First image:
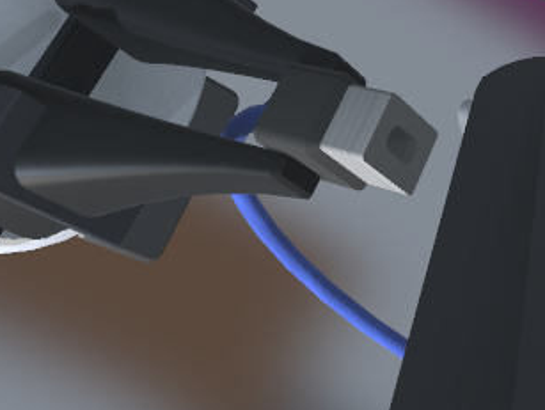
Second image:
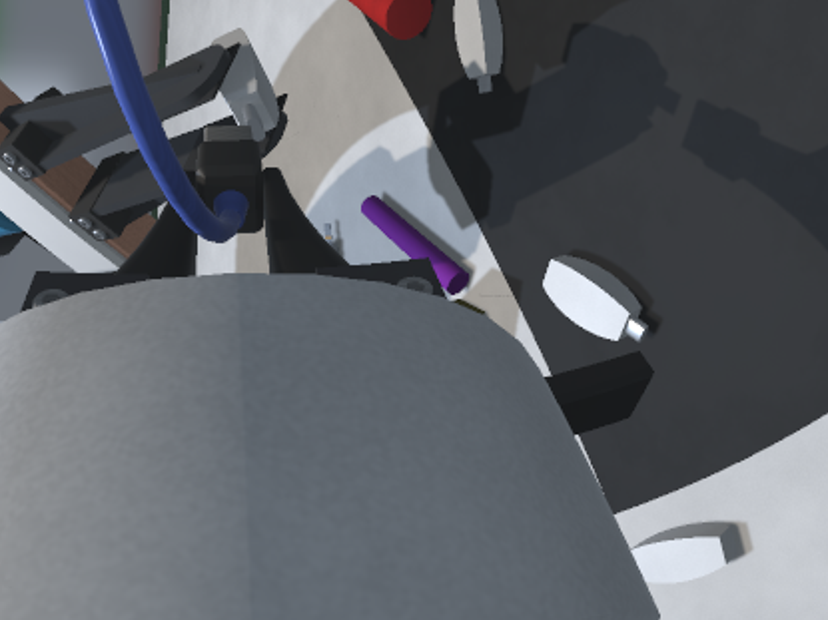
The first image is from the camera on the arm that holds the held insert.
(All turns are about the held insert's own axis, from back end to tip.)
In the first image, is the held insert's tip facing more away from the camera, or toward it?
Away

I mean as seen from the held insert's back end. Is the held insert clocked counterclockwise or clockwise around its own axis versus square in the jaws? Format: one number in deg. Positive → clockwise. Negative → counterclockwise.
-15.0

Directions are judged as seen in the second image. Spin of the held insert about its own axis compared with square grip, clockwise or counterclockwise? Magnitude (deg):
Clockwise, 15.0°

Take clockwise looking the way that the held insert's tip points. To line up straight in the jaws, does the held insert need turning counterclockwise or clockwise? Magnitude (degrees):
Clockwise, 15.0°

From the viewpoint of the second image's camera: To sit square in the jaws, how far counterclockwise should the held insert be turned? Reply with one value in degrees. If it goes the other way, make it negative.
15.0
